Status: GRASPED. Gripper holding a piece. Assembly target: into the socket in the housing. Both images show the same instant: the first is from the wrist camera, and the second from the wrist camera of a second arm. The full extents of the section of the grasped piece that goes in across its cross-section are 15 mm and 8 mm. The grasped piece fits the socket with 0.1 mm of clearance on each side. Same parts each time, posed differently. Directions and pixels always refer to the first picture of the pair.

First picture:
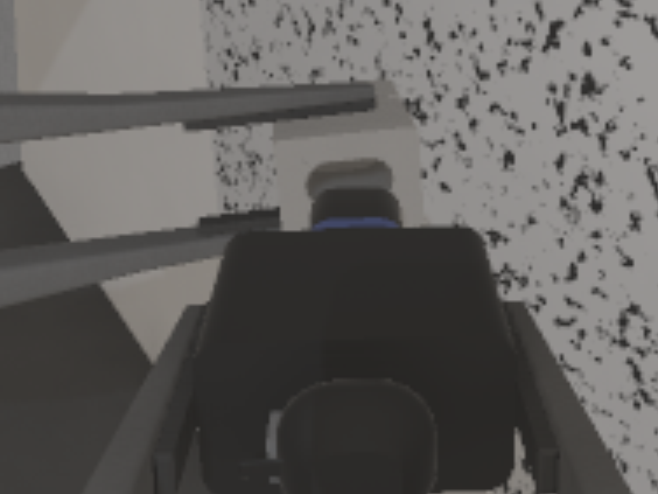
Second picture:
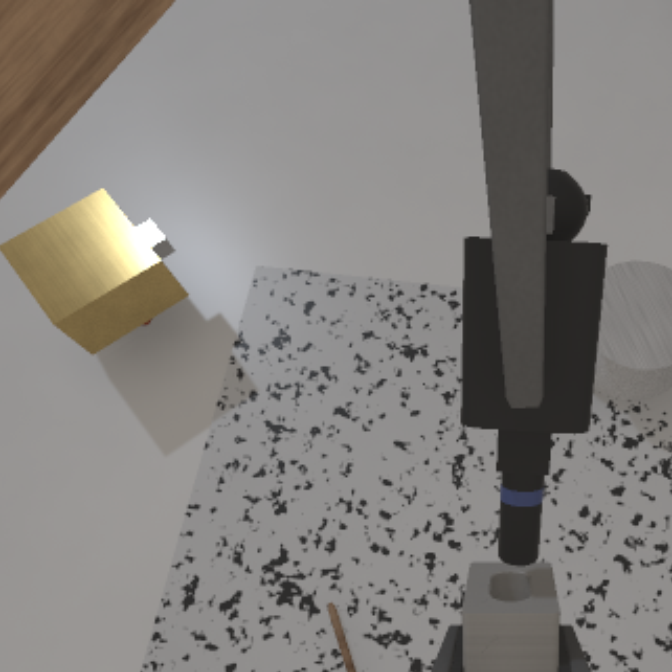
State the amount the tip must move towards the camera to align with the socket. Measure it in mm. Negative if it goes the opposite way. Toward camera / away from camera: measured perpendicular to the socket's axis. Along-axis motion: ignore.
1.6
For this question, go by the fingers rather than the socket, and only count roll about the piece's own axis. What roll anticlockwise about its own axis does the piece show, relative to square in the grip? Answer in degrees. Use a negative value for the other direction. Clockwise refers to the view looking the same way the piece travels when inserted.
1
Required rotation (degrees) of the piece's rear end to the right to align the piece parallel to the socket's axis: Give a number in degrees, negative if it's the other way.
6
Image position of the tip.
x=355, y=208
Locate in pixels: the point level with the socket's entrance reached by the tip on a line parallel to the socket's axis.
x=351, y=192
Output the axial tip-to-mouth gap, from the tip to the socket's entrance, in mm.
7.7

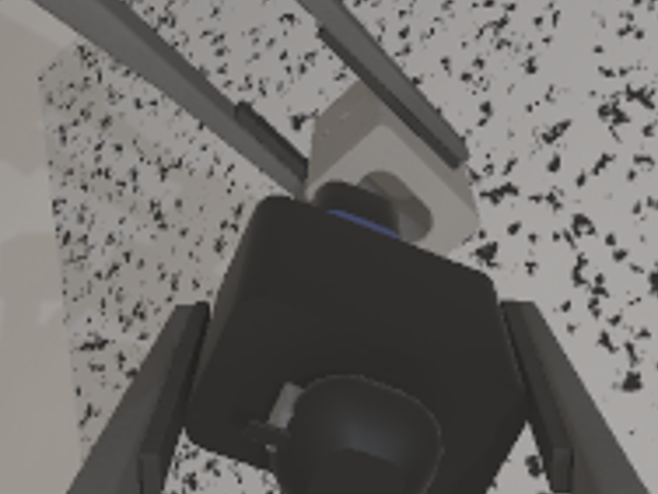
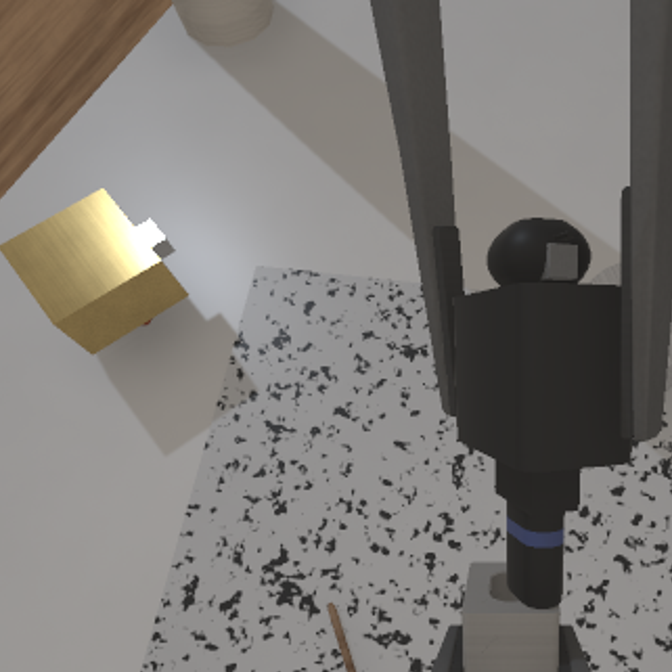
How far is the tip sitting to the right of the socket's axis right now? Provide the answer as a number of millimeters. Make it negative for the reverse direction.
-6.5
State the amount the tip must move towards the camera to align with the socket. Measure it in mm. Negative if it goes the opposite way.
-0.5
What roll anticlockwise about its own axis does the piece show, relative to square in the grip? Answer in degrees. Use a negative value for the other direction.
-24
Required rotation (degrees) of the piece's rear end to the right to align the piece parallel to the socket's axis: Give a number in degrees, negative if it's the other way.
0
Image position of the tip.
x=355, y=208
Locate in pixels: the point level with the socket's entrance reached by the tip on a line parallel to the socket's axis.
x=355, y=208
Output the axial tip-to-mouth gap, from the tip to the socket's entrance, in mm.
0.1

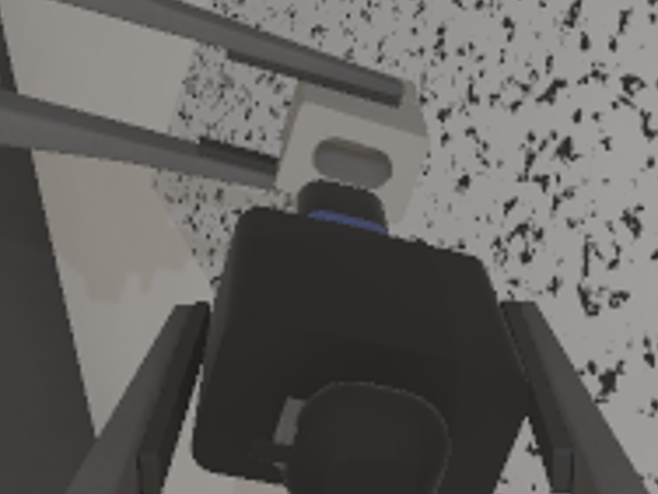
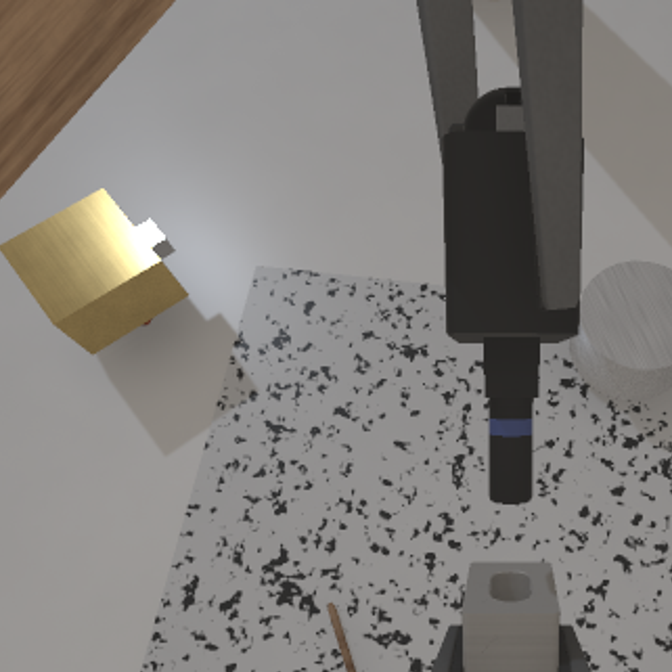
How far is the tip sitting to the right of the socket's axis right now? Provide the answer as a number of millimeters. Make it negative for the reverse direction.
-2.4
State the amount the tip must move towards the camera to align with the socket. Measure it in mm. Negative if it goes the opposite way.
-1.0
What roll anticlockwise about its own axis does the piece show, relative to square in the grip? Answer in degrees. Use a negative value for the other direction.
-17
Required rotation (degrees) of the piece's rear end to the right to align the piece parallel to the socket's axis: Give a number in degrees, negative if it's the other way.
-2
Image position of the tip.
x=339, y=204
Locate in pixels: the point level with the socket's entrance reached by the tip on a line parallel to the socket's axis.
x=339, y=160
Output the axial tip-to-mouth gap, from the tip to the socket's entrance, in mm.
19.7

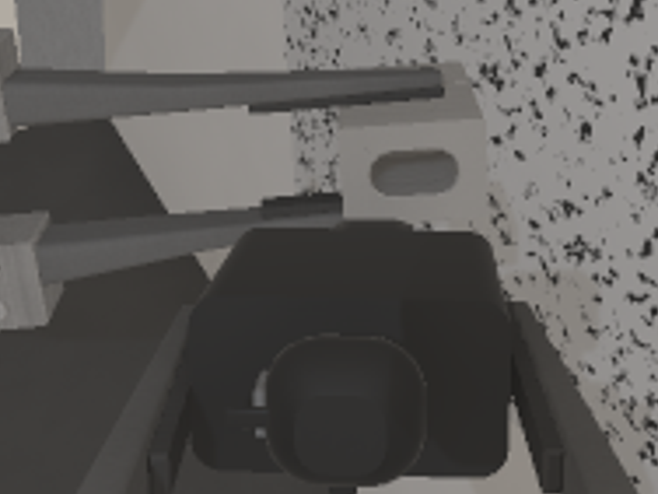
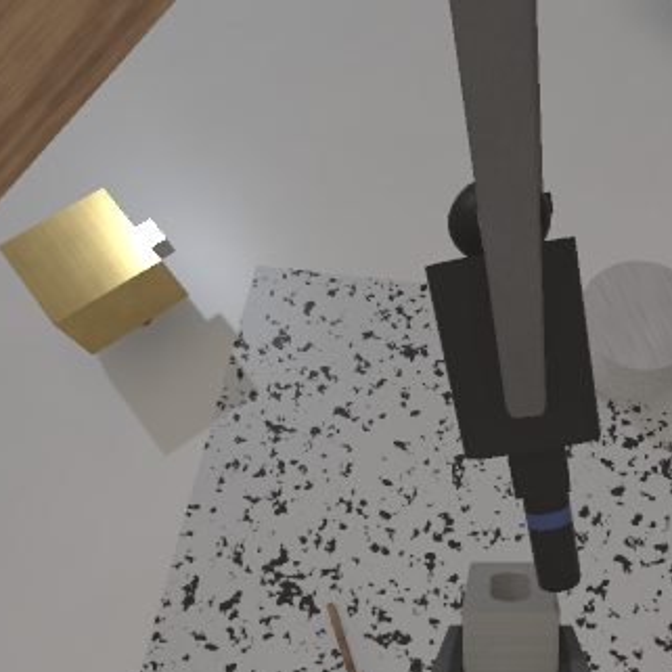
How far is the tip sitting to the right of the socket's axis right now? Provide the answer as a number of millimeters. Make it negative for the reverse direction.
-8.0
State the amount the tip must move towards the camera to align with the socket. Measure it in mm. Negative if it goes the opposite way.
9.1
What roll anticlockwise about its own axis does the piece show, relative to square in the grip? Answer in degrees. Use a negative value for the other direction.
0
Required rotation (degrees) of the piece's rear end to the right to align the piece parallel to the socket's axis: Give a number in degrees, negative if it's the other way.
3
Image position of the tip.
x=373, y=240
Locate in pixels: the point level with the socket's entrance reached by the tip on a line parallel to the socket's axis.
x=372, y=226
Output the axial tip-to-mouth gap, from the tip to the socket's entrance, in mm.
5.7

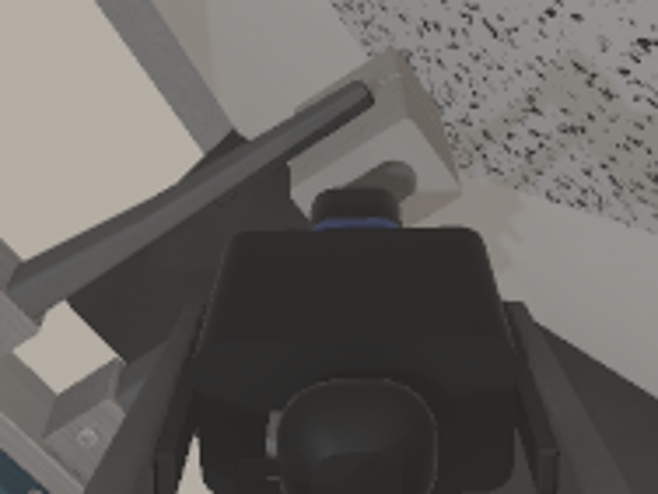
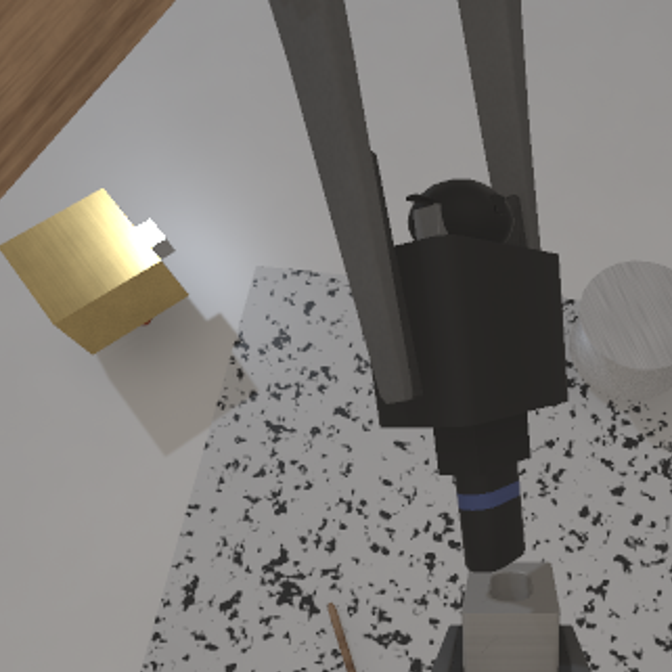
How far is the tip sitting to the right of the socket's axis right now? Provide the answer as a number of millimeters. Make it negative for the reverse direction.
-3.8
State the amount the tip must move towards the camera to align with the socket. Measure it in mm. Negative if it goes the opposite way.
-1.1
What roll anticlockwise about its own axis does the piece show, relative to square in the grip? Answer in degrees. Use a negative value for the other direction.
1
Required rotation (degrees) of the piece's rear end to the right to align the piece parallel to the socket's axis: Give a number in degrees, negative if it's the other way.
1
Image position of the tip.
x=355, y=208
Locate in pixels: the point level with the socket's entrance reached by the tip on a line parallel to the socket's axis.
x=354, y=189
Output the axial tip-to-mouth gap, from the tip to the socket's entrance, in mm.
6.6

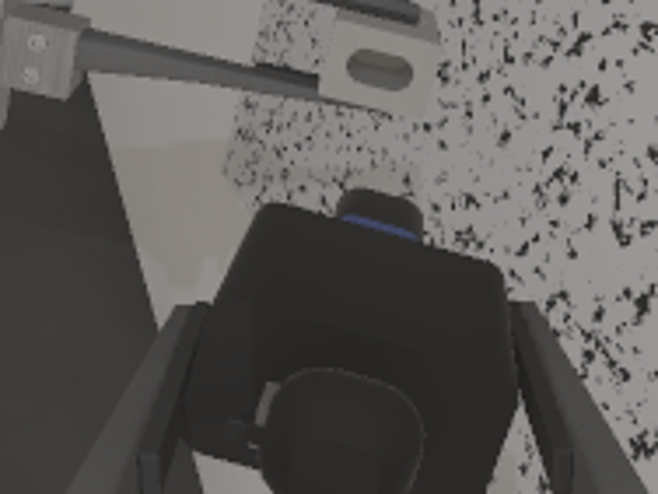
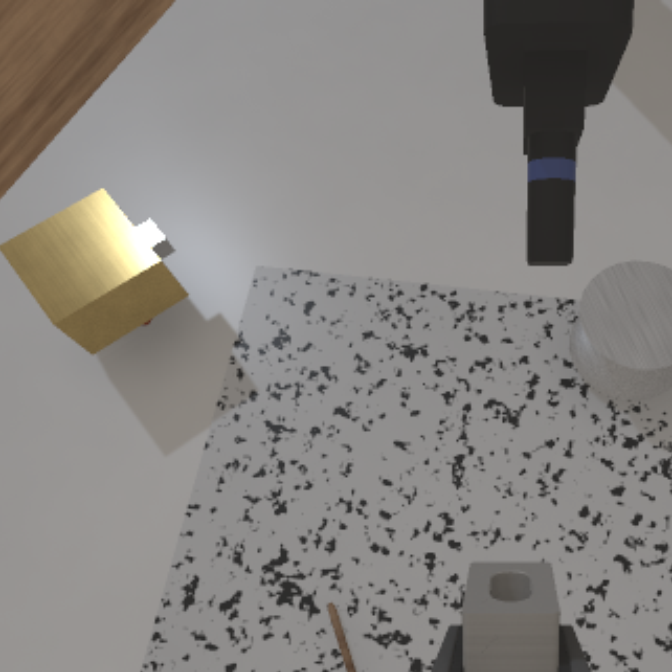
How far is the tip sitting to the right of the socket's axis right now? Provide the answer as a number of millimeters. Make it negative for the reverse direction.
0.6
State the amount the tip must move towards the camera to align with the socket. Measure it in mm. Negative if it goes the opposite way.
7.3
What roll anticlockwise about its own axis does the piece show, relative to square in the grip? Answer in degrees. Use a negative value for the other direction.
-15
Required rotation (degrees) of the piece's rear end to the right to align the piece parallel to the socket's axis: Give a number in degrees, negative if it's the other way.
4
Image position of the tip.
x=380, y=213
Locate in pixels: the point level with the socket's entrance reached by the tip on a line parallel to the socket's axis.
x=381, y=101
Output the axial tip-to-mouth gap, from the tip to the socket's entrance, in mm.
61.8
